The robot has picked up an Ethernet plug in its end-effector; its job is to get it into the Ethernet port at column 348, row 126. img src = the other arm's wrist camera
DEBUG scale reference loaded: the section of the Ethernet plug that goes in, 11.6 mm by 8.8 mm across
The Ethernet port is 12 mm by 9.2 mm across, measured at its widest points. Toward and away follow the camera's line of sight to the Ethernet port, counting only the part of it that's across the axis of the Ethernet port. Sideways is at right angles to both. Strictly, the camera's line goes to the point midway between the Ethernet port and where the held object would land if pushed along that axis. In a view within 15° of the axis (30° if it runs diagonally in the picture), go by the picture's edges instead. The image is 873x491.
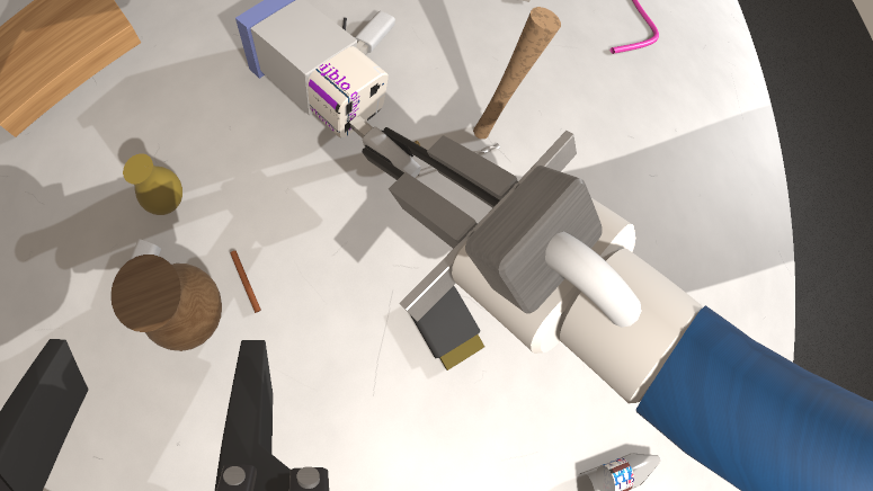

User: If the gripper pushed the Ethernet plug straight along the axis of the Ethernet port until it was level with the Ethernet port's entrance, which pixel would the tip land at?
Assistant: (348, 116)
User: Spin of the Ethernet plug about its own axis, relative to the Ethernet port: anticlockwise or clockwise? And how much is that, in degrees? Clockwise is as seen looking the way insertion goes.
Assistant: Can't tell exactly from this view: probably between 7 degrees clockwise and 24 degrees anticlockwise. I'd look again from closer, or from another side.
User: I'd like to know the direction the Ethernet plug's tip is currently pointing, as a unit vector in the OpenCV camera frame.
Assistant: [-0.69, -0.71, 0.14]
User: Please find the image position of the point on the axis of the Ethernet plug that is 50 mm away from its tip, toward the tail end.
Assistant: (407, 170)
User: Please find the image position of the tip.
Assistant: (353, 122)
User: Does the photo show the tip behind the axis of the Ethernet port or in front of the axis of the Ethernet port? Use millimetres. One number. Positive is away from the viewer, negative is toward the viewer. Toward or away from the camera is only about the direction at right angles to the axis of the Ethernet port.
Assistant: -12.4
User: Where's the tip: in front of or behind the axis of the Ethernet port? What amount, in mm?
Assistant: in front, 12.4 mm
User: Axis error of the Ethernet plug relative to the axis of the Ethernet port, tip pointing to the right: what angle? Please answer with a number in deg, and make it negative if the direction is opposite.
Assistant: -2
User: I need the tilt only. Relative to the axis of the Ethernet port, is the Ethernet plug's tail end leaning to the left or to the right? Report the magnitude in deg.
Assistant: right, 2 degrees
